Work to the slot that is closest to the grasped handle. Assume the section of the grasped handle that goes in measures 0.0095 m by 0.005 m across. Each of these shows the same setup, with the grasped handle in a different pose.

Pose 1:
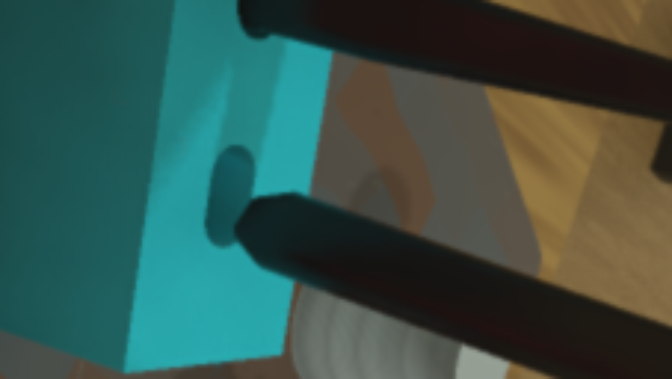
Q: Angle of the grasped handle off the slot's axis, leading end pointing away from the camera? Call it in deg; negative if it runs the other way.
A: 0.6
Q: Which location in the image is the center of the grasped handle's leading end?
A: [250, 219]
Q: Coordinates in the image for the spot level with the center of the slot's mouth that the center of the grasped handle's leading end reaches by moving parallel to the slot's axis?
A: [225, 211]

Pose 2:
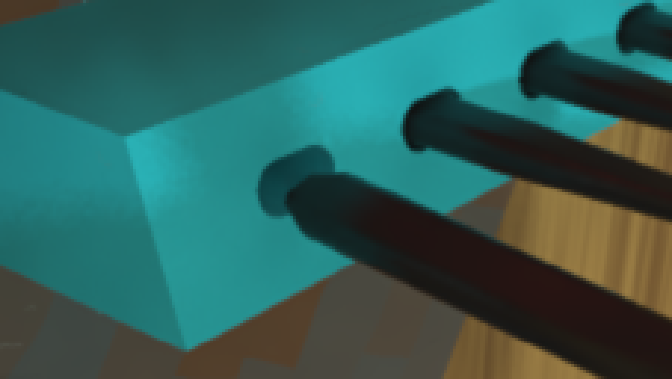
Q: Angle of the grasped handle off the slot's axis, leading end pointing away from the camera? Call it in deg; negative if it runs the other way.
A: -2.7
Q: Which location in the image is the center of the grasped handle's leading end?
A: [303, 192]
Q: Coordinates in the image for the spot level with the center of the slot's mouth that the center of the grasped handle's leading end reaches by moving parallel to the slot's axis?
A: [287, 186]

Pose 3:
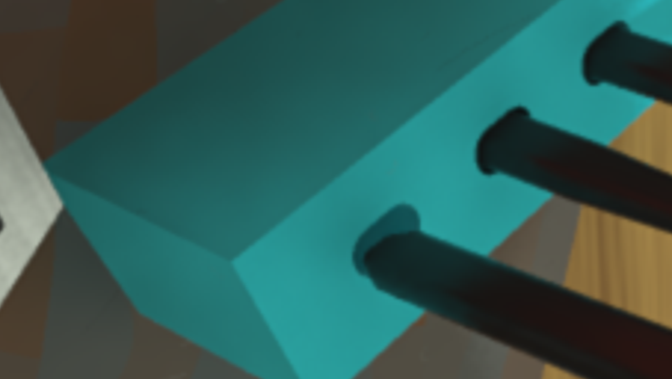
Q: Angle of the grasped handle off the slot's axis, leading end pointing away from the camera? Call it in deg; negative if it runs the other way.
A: 8.3
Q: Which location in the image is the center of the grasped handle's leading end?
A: [381, 252]
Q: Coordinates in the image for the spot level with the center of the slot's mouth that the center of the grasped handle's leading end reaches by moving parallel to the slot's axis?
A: [376, 250]

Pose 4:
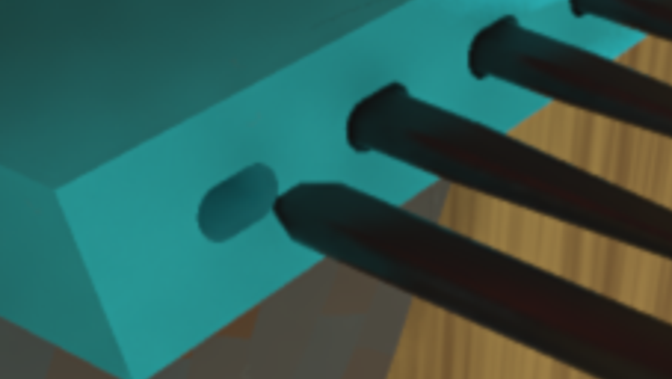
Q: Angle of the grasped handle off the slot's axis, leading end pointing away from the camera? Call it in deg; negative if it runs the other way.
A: 0.0
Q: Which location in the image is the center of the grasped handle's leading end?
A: [292, 200]
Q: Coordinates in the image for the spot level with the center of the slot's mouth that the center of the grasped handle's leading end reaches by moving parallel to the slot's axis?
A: [266, 189]

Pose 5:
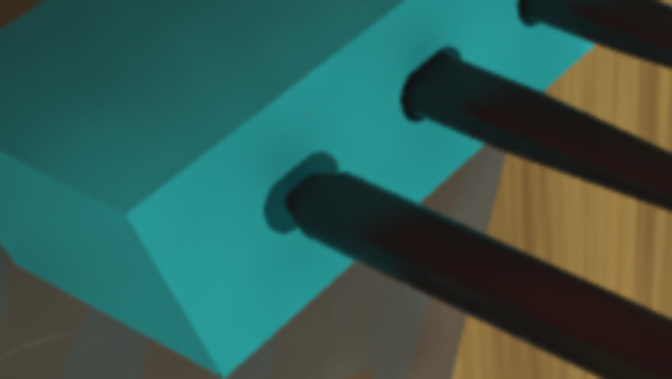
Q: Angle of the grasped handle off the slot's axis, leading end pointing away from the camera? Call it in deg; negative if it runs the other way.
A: 0.0
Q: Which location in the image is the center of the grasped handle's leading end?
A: [303, 192]
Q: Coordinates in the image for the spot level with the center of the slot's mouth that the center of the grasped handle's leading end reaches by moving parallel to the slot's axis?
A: [302, 192]

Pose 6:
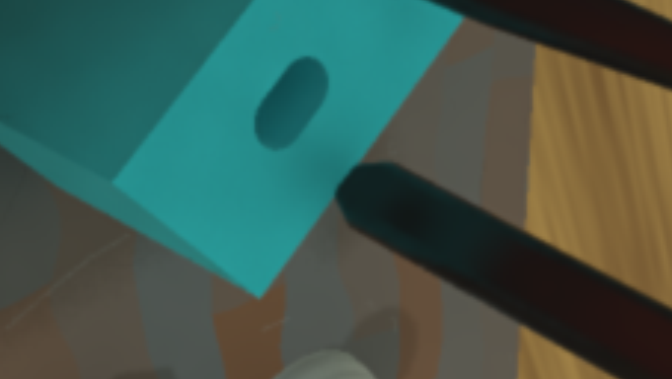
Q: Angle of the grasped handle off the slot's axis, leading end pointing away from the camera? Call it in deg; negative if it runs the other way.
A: 5.5
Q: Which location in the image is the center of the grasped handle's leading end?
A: [352, 184]
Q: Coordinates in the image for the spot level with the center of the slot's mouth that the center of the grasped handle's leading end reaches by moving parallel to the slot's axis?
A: [340, 178]

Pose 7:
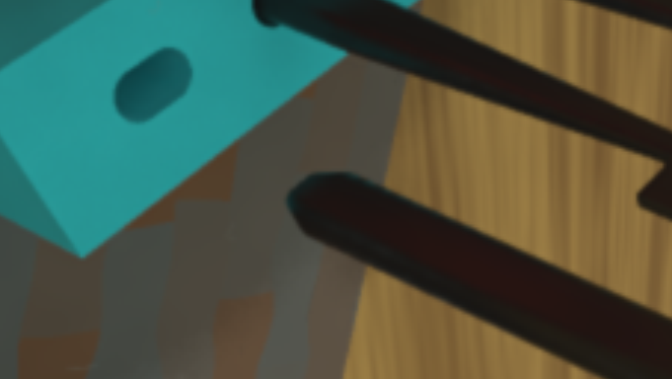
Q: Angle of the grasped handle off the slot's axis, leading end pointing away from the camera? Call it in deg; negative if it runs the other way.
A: 0.0
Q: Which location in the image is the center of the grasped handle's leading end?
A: [304, 192]
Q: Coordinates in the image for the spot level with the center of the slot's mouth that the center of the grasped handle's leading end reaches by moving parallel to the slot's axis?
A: [125, 107]

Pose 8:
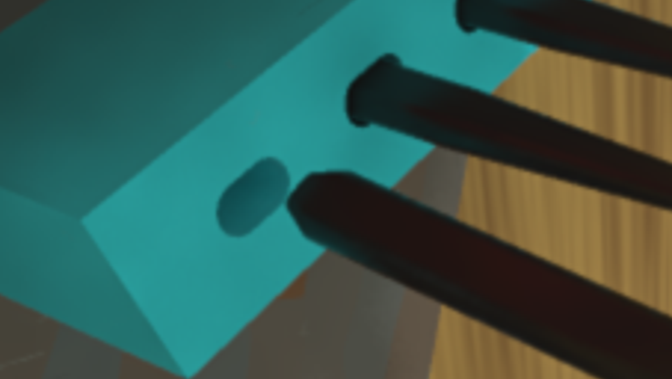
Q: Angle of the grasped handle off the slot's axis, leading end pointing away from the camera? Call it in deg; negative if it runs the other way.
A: -0.5
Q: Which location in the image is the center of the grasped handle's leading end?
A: [303, 193]
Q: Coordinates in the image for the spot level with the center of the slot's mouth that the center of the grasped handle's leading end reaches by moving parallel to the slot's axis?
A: [241, 169]
